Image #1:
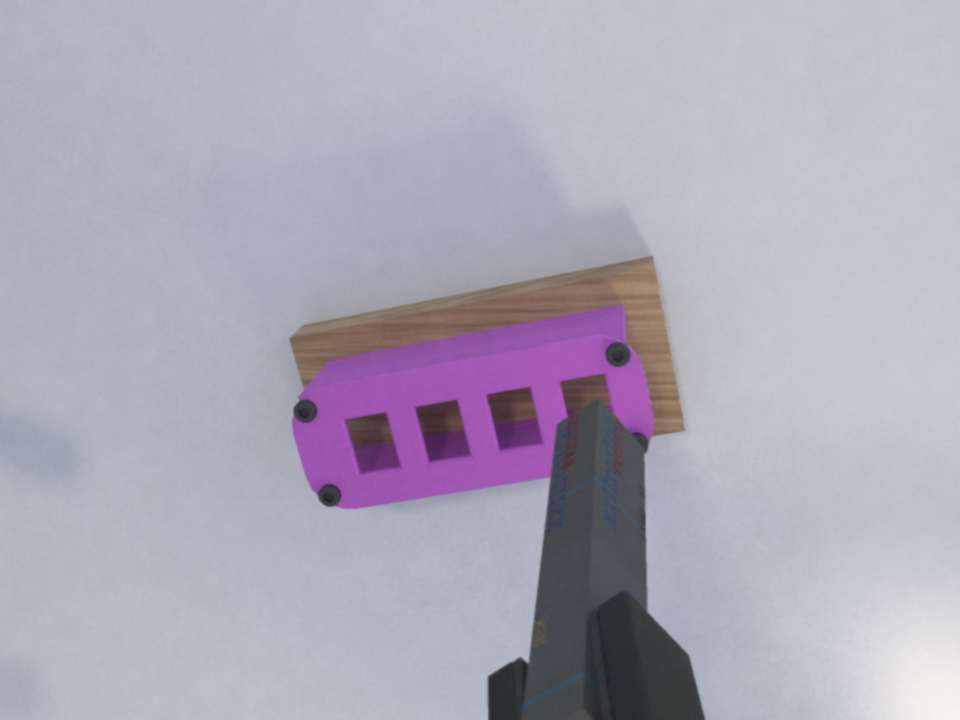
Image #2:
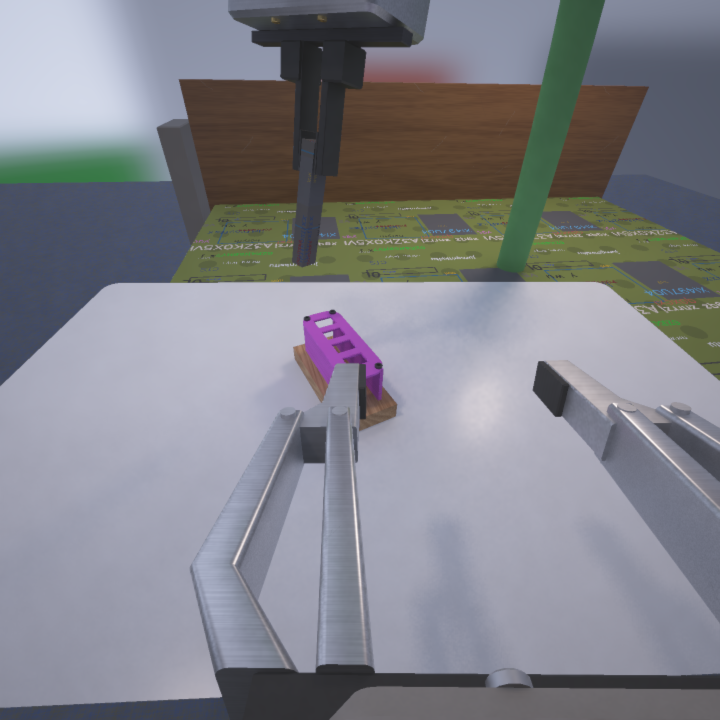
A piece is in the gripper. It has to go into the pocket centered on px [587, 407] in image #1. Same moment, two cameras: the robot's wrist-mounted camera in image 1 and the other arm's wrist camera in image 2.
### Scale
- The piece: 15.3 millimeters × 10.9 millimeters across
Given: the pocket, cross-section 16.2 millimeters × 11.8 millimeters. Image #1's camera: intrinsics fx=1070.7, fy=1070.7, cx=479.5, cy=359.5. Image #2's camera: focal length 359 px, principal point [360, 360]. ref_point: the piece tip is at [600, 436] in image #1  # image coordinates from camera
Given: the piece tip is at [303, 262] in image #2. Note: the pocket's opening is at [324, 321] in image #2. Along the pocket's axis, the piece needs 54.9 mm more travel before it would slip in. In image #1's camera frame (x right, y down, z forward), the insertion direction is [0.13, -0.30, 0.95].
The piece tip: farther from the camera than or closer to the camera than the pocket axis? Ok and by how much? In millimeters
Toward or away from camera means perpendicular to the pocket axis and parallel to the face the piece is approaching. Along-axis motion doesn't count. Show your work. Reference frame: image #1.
Image #1: tip at [600, 436], pocket at [587, 407]
Image #2: tip at [303, 262], pocket at [324, 321]
Let g be the gap along the axis, d the offset away from image #1's camera, and s the offset to the right in image #1
s ≈ 3.4 mm
In image #1 it looks 5.7 mm out along the axis: 0.34 g + 0.94 d - 0.02 s = 5.7
In image #2 it looks 46.7 mm out along the axis: 0.83 g + 0.06 d + 0.55 s = 46.7
Solving: g = 55.0 mm, d = -13.8 mm
So: Closer, 13.8 mm

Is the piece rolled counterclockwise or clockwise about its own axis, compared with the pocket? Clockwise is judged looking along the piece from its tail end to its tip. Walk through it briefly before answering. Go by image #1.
Across its tip, its midline runs from [579, 449] to [621, 422]
Matched to the pocket, that would run from [574, 440] to [626, 432]
So it's rolled about 26° counterclockwise
So: Counterclockwise

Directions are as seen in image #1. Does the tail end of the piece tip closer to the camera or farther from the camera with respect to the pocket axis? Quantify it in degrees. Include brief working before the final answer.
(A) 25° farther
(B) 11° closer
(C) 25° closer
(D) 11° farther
If it were straight, the piece would be seen about 21° from end-on
It's seen about 32° from end-on
Its tail end leans 32 - 21 = 11° farther from the camera, so its tip points closer to the camera
So: D

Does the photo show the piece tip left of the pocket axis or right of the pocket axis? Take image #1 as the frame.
Right
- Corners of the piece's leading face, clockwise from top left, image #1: [556, 423], [598, 396], [644, 448], [602, 474]
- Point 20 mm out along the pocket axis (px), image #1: [585, 435]
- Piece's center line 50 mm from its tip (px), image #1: [592, 596]
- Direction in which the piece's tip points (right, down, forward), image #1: [0.12, -0.46, 0.88]
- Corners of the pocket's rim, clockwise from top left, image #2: [313, 320], [330, 316], [336, 322], [319, 327]
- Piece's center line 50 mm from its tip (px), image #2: [310, 195]
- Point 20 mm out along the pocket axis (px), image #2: [323, 301]
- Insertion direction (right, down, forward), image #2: [-0.02, 0.77, 0.64]
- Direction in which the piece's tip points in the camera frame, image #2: [-0.19, 0.78, 0.59]
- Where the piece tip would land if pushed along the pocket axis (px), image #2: [308, 321]
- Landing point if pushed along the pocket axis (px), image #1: [604, 357]

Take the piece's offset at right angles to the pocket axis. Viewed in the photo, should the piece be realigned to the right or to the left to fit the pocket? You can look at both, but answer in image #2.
Right

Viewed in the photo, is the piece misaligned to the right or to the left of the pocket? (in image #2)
Left
